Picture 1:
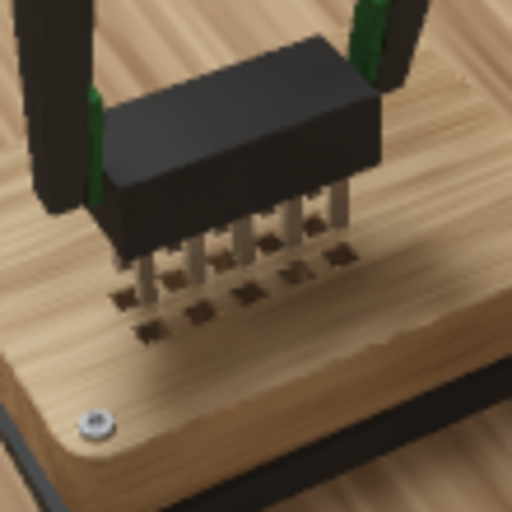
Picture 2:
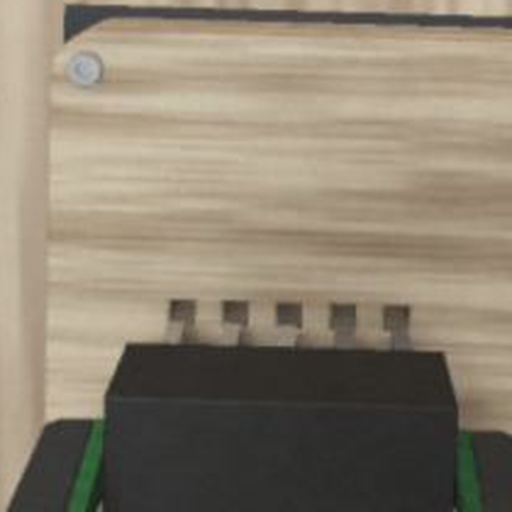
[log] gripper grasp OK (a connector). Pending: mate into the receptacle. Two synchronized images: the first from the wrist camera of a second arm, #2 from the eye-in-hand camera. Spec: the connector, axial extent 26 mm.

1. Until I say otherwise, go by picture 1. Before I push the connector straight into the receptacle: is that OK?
Yes. It's lined up and straight, so guide it straight in.
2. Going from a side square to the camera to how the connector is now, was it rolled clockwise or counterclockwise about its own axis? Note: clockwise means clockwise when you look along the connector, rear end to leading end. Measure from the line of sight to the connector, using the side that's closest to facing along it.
Counterclockwise
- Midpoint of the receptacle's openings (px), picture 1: (235,275)
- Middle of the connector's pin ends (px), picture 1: (232,244)
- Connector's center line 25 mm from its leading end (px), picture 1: (225,113)
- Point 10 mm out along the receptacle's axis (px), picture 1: (232,226)
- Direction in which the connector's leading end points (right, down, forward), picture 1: [-0.01, 0.75, 0.66]
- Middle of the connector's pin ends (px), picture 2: (287,360)
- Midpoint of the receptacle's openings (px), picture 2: (288,343)
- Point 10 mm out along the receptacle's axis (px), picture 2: (286,378)
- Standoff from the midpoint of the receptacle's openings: 6.0 mm
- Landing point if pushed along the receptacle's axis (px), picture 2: (288,340)
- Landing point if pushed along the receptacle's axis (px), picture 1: (233,274)
